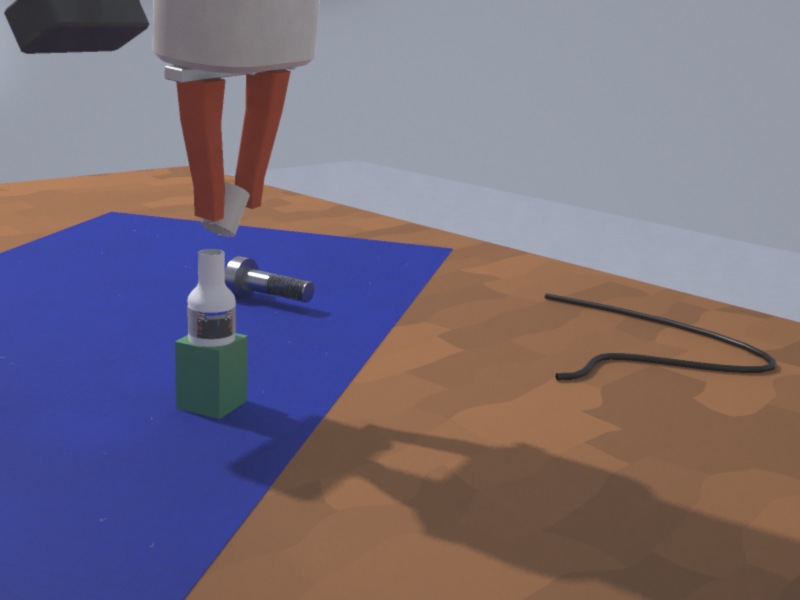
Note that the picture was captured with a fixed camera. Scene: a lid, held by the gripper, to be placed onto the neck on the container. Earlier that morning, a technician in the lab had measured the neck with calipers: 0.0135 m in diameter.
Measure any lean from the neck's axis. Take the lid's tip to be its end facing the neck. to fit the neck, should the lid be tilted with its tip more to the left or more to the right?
right
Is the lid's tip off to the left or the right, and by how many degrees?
The left, 20°
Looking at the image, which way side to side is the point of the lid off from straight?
Left
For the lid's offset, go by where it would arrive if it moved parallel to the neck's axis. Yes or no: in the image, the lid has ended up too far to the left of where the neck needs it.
No
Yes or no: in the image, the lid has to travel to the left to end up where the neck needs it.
Yes
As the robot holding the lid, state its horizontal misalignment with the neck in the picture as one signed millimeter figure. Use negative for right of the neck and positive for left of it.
-3.3 mm
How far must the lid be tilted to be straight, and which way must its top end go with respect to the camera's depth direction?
28 degrees, top end toward the camera
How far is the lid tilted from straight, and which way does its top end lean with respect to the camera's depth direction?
28 degrees, top end away from the camera
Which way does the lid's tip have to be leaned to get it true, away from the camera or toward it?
Away
